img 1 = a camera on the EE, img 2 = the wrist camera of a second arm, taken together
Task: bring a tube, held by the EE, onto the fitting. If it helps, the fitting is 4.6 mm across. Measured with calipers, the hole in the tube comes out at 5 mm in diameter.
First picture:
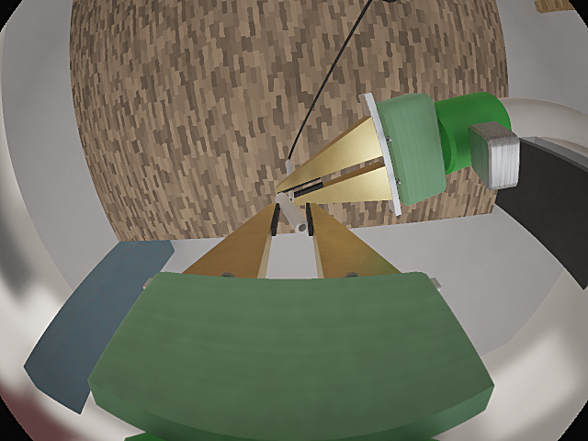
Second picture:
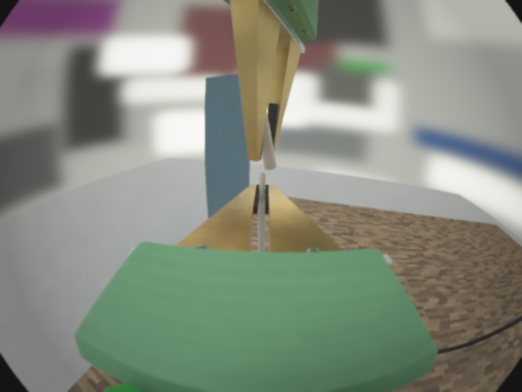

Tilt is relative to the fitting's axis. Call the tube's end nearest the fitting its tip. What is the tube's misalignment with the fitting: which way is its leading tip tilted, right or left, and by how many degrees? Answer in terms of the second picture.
Right, 11 degrees
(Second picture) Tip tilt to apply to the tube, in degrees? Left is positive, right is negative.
+11°
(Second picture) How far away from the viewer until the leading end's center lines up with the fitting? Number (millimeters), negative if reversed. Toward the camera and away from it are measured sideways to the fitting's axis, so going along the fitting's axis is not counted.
-5.6
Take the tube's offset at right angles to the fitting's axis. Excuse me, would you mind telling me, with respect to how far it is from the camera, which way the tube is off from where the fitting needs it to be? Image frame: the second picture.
Too far from the camera
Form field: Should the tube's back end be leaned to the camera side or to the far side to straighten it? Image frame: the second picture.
The back end should be leaned 16° to the far side.
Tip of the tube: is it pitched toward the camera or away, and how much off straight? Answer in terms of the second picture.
Away, 16°
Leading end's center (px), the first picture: (280, 197)
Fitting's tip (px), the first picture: (291, 199)
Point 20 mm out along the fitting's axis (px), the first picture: (292, 212)
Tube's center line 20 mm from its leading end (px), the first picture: (291, 211)
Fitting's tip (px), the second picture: (262, 172)
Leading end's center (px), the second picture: (270, 166)
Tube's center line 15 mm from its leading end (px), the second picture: (266, 148)
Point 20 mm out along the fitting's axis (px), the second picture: (263, 143)
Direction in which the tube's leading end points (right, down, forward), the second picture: [0.19, 0.74, 0.64]
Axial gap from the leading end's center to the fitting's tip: 2.7 mm
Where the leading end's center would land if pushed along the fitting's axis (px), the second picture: (270, 170)
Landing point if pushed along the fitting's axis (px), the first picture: (281, 196)
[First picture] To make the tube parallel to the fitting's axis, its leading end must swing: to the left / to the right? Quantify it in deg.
19° right
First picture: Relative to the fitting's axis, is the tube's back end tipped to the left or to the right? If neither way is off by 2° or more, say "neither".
Right
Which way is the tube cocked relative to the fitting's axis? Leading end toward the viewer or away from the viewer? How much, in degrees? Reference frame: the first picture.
4° toward
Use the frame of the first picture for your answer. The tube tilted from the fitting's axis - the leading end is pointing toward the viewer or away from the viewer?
Toward
